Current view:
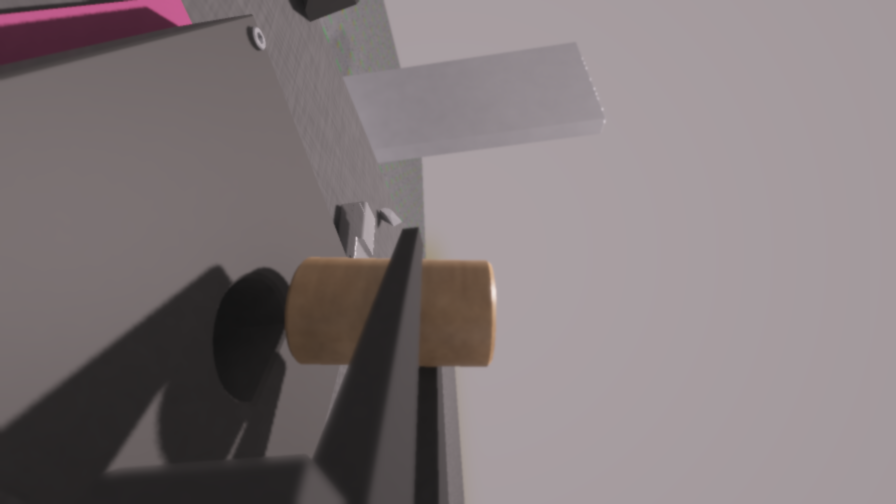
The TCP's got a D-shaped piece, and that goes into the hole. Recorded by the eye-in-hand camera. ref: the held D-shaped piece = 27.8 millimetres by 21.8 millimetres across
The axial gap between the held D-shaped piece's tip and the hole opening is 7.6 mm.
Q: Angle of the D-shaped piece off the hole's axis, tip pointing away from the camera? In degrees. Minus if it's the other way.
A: -5.8
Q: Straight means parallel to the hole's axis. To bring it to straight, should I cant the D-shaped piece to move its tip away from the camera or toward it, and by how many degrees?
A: Tip away from the camera, 5.8°
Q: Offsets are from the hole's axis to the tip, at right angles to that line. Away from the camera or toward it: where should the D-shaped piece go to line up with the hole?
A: Toward it
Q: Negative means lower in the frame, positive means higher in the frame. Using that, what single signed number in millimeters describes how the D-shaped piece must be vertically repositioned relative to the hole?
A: -5 mm
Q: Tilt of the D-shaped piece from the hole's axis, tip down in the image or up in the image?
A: up
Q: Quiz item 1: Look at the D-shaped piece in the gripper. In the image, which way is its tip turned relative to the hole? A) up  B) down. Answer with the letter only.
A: A
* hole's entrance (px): (259, 336)
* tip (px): (305, 309)
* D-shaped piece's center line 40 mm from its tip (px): (457, 312)
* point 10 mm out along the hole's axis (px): (299, 332)
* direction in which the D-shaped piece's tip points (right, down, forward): [-1.00, -0.02, -0.01]
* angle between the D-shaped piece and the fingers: 89.2 deg
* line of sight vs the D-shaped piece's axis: 70.0 deg
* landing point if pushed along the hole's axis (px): (278, 312)
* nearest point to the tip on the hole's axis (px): (289, 333)
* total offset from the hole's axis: 10 mm
